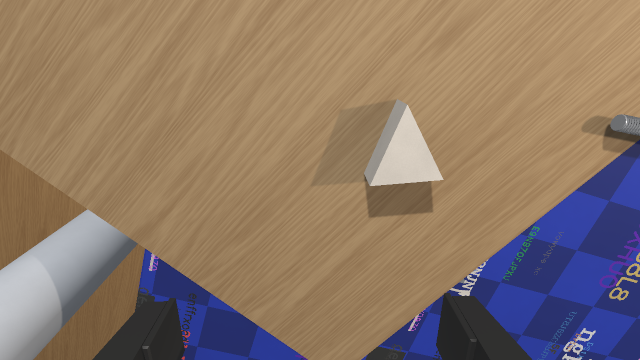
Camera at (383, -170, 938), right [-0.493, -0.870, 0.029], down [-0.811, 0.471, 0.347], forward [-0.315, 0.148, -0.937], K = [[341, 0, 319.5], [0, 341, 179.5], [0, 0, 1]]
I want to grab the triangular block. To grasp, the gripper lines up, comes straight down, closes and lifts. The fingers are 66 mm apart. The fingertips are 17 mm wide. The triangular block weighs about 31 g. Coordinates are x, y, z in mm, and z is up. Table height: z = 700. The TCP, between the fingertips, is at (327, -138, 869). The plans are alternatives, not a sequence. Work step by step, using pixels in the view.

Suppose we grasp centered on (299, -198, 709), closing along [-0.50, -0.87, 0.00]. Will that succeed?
Open fingertips: (357, 145) and (451, 144)
Their height above the table: 9 mm
Way in: clear.
The fingers overlap it by 17 mm from their tips.
Width at the pads: 36 mm
Once gripped, the pads press on it about 25° from head-on.
Weight: about 31 g
Center of mass: (401, 152), 4 mm horizontally from the middle of where it's gripped
The pads can hold that.
Answer: Yes.

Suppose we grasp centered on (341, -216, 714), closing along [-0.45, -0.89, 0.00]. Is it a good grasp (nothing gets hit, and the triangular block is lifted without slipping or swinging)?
Open fingertips: (354, 80) and (457, 75)
Their height above the table: 14 mm
Way in: clear.
Between the pads: nothing. They close 7 mm to the side of it.
Answer: No
